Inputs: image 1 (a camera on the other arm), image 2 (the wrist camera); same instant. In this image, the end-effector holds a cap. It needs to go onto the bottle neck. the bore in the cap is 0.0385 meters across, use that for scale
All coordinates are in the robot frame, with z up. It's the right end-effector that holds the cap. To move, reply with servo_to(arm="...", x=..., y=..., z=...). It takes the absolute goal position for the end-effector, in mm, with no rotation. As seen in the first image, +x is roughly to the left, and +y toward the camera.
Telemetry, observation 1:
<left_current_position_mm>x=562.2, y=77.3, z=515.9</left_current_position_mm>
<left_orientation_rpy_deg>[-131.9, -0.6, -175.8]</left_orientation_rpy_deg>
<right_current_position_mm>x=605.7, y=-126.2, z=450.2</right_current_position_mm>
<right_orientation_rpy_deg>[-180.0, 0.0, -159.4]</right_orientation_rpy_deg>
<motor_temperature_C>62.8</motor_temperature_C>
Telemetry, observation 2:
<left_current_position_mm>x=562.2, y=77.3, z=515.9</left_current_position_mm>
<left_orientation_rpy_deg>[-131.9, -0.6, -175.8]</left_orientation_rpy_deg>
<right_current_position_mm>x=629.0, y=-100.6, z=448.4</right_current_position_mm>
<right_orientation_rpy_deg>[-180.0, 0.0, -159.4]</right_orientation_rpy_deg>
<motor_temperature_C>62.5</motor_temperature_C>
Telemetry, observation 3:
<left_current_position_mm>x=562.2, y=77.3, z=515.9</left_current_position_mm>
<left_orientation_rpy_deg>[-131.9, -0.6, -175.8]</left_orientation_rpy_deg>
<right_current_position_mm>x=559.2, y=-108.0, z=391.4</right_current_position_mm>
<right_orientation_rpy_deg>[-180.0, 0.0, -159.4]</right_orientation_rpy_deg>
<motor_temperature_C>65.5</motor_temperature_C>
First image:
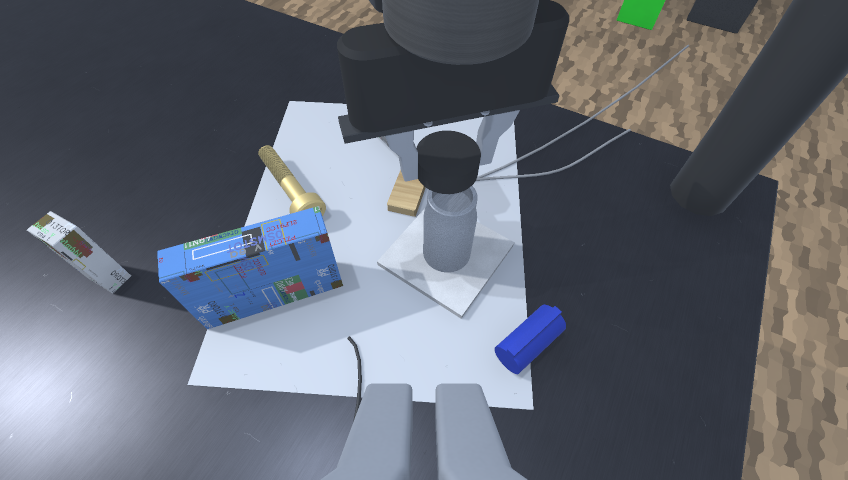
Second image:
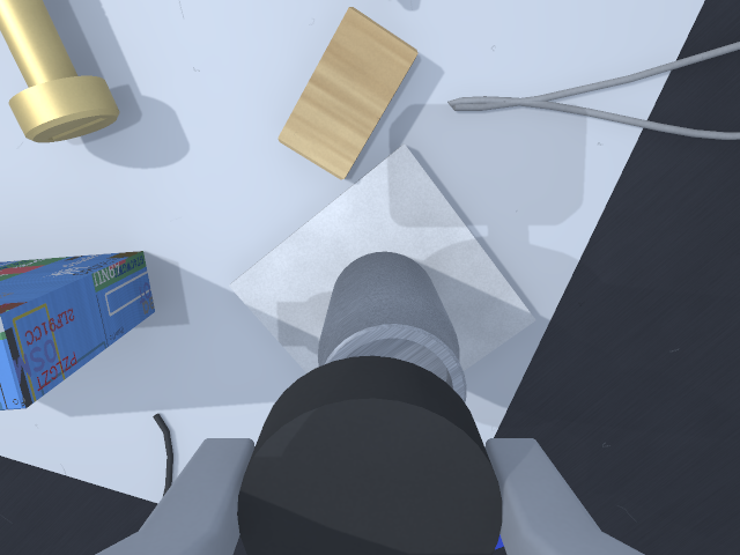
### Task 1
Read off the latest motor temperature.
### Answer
65.5 C
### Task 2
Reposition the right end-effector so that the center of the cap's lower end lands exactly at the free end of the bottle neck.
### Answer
servo_to(arm="right", x=553.7, y=-108.8, z=364.3)
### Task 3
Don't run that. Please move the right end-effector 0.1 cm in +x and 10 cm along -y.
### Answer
servo_to(arm="right", x=560.2, y=-208.0, z=391.4)
